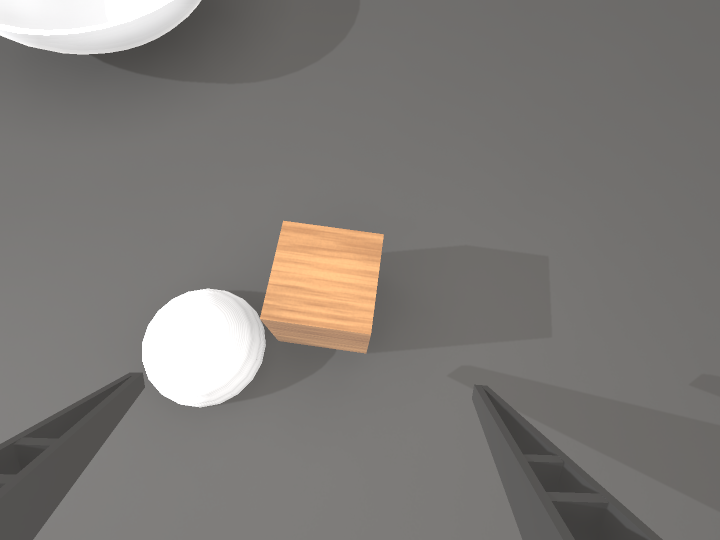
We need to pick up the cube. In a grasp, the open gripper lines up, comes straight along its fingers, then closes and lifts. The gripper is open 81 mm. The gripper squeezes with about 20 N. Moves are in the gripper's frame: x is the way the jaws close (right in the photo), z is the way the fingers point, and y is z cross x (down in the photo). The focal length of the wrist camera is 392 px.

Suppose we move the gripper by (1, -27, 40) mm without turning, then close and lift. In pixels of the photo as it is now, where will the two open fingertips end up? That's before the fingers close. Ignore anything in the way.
(200, 236) and (452, 246)

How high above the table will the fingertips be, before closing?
30 mm

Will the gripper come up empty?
No

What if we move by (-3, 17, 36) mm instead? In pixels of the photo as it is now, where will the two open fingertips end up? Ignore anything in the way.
(194, 360) and (428, 368)

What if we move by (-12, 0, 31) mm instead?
(157, 322) and (410, 332)

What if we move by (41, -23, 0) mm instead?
(312, 300) and (663, 313)

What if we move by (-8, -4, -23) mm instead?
(30, 431) and (467, 446)

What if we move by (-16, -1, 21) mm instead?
(125, 335) and (400, 345)

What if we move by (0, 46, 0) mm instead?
(165, 521) and (451, 530)

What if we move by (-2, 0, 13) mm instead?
(161, 351) and (452, 362)
